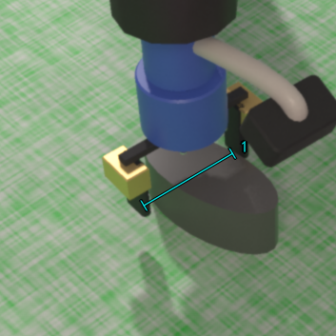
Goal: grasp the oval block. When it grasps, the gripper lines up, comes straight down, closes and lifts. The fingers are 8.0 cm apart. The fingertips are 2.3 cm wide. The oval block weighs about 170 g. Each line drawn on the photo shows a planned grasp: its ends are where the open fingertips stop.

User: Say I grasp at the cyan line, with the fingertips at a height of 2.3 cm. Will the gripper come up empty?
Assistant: No.
